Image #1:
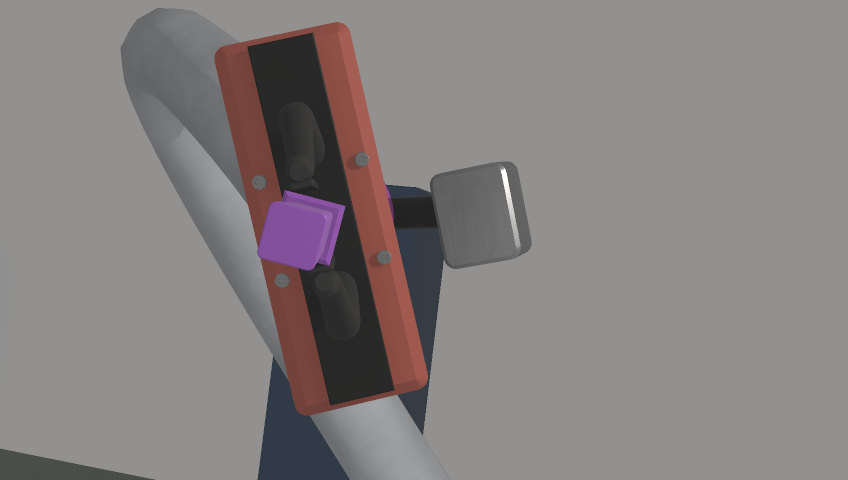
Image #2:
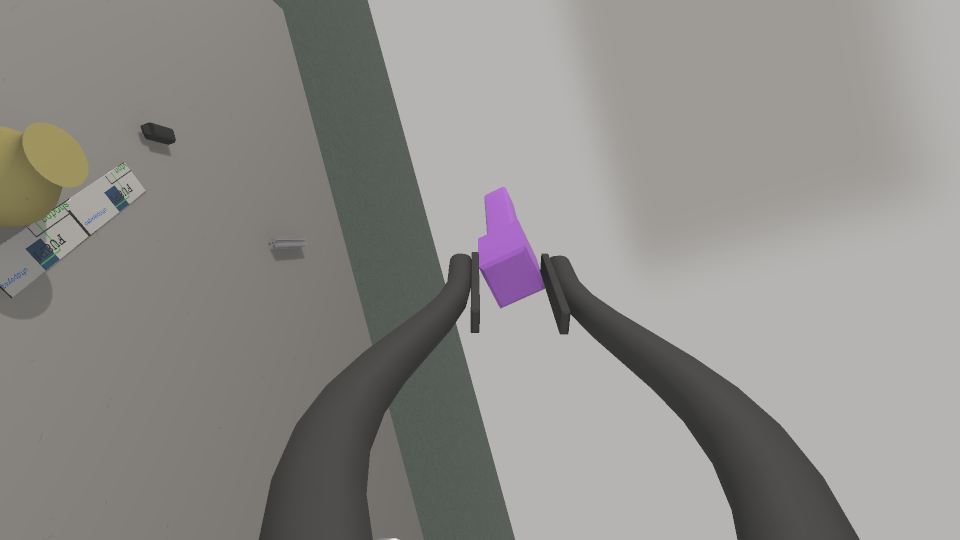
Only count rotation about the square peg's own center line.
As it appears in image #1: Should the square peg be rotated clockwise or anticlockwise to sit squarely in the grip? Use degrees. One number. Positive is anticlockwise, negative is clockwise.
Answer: +28
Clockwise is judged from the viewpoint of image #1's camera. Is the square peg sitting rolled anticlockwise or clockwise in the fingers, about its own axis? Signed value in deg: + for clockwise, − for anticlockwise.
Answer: +28
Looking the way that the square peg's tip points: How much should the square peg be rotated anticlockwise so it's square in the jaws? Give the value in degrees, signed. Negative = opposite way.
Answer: -28
